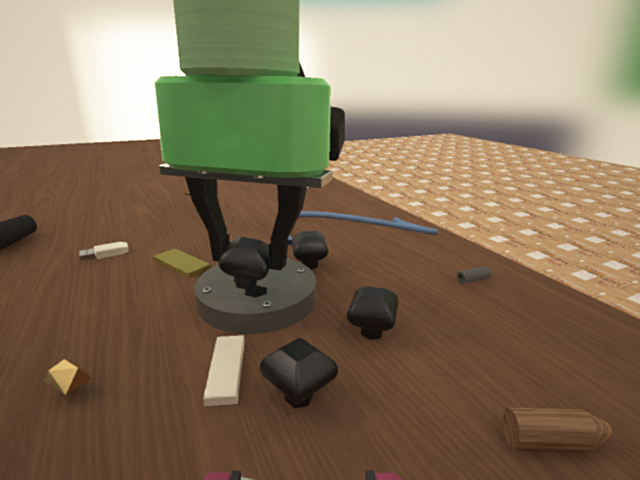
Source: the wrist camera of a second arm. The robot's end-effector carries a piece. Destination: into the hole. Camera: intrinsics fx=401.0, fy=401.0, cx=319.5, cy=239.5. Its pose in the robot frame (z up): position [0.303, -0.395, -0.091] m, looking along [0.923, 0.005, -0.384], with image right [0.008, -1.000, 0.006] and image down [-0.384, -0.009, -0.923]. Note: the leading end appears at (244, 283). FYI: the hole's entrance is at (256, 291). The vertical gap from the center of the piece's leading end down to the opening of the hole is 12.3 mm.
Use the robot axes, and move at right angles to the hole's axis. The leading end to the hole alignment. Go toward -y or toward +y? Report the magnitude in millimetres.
4.7 mm -y
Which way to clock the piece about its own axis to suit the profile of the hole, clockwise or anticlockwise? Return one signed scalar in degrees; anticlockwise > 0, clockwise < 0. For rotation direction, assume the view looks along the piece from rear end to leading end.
-18.2
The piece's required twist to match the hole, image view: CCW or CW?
CW
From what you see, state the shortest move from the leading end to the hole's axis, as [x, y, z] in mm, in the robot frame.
[11.9, -4.7, 0.0]
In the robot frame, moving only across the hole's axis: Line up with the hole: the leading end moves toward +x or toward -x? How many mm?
11.9 mm +x
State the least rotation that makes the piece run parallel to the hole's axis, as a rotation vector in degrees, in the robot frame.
[-10, 3, 0]
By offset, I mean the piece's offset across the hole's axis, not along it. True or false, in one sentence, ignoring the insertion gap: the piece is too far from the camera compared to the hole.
False, it is not too far from the camera.
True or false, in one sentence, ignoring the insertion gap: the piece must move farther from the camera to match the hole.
True, it must move farther from the camera.
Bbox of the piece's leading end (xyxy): [234, 278, 255, 289]
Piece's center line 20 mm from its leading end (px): (248, 257)
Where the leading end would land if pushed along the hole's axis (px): (246, 300)
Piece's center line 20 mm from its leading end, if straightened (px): (242, 256)
